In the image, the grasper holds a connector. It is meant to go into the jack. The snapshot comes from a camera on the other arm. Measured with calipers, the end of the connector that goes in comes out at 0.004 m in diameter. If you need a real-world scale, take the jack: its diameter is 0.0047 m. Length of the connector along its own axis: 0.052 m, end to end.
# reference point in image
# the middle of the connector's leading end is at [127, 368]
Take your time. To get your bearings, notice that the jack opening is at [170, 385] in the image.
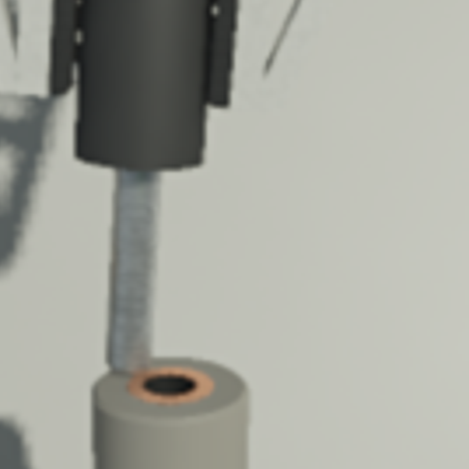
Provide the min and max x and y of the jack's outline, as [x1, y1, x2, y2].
[141, 374, 198, 397]
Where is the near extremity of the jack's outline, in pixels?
[170, 397]
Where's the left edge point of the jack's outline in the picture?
[141, 386]
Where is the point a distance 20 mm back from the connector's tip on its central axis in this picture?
[140, 134]
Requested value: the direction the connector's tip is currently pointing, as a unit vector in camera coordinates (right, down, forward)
[-0.06, 0.99, 0.16]
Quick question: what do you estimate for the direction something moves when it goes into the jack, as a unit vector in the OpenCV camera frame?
[0.00, 0.98, 0.20]
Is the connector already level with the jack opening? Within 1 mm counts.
Yes
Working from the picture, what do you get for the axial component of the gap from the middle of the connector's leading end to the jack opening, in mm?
0.3
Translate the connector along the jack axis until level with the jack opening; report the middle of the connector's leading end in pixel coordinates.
[127, 371]
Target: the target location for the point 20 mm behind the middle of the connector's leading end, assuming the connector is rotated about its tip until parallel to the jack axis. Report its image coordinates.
[124, 136]
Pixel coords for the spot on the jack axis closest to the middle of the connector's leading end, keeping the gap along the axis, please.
[170, 382]
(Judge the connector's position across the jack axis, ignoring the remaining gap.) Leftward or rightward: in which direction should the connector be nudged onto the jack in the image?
Rightward
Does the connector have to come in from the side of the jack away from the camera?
Yes
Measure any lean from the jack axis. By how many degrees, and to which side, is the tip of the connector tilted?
4° to the left
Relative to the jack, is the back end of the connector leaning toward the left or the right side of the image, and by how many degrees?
Toward the right side, 4 degrees
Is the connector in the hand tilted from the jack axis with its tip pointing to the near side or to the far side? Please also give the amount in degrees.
3° to the near side
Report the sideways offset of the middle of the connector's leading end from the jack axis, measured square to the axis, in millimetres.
4.6
